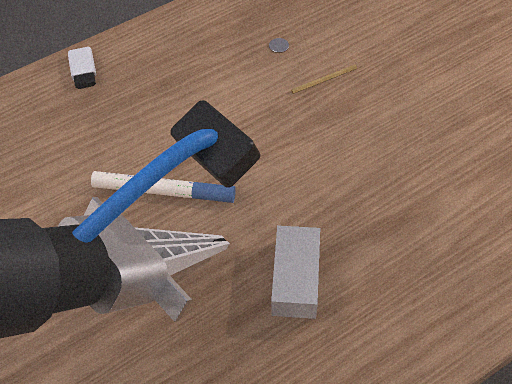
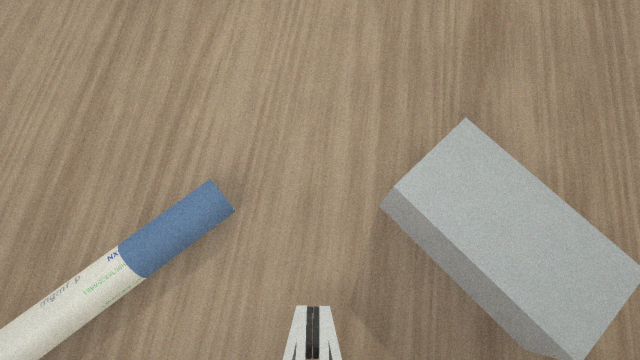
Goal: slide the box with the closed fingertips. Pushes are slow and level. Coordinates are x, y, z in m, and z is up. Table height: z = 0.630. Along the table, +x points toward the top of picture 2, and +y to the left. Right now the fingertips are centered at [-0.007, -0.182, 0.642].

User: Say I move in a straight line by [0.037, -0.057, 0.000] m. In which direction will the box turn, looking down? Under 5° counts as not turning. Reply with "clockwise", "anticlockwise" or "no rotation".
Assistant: clockwise
